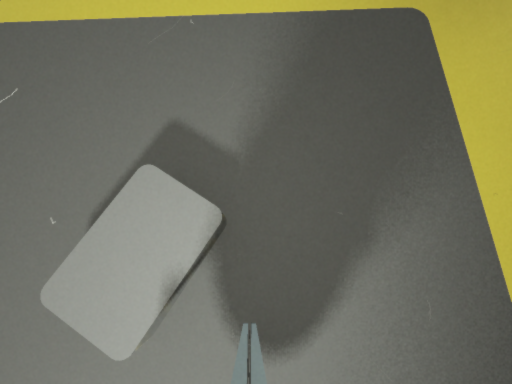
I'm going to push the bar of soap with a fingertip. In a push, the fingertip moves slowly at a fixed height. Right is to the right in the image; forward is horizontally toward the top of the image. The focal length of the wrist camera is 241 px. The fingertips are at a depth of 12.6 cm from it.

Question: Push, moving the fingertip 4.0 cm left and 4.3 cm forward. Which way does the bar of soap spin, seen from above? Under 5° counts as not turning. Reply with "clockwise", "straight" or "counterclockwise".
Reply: counterclockwise
